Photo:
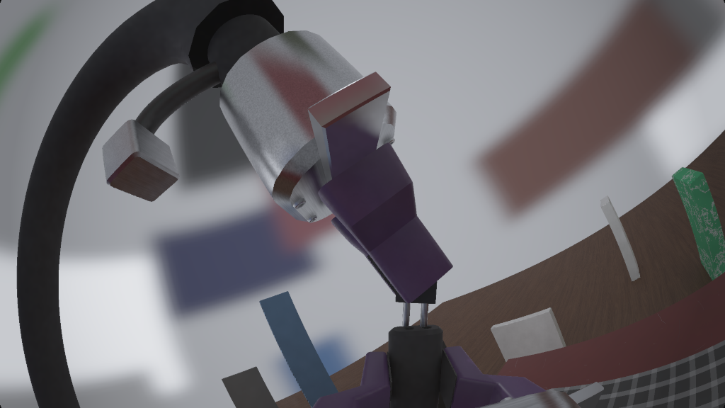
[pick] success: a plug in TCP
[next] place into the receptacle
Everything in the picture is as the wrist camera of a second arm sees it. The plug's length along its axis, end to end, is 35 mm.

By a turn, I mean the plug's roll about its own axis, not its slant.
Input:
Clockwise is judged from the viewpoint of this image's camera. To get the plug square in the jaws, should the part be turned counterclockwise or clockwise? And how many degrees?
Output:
counterclockwise, 18 degrees
